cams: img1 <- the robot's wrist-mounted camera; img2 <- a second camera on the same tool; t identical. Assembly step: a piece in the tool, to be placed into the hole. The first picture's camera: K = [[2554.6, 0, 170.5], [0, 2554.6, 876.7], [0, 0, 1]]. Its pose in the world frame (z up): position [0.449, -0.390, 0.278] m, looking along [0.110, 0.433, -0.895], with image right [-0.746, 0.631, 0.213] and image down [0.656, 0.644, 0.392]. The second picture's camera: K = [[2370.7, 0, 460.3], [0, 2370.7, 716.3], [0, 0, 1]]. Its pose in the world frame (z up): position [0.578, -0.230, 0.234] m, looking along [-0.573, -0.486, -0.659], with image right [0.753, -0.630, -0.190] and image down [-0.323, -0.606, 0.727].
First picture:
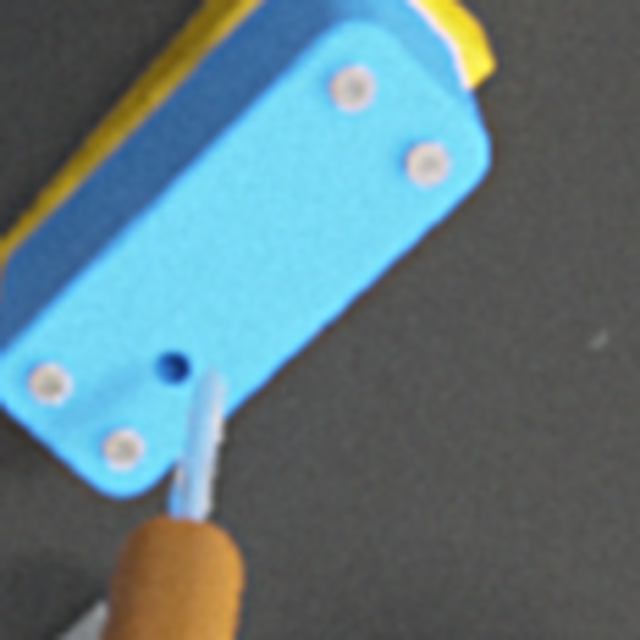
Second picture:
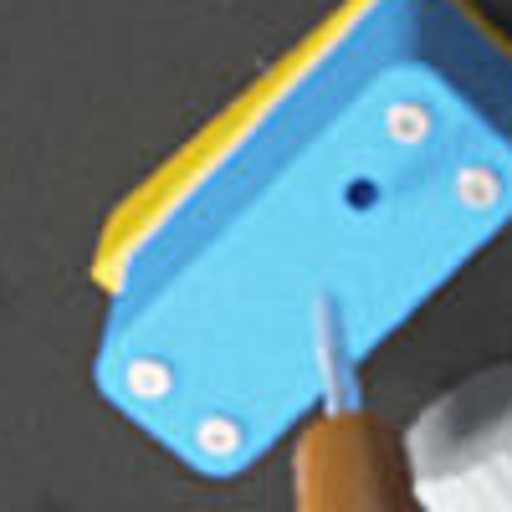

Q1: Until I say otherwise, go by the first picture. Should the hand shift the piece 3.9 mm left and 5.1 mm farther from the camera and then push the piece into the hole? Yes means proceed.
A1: No. Tilt the piece's tail end 5.9° right, pivoting on its tip. Then make that move, and push it straight in.
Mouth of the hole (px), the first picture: [172, 368]
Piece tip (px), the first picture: [212, 366]
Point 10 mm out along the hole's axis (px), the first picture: [173, 411]
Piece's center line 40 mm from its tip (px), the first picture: [175, 580]
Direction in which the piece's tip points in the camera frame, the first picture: [0.09, -0.60, 0.79]
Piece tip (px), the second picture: [325, 286]
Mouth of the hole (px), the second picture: [361, 195]
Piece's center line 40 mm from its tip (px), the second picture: [354, 471]
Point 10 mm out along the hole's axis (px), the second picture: [359, 234]
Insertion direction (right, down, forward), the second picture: [-0.01, -0.58, 0.81]
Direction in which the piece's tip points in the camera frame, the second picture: [-0.11, -0.56, 0.82]
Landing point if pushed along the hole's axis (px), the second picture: [328, 241]
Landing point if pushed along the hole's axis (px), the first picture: [209, 318]
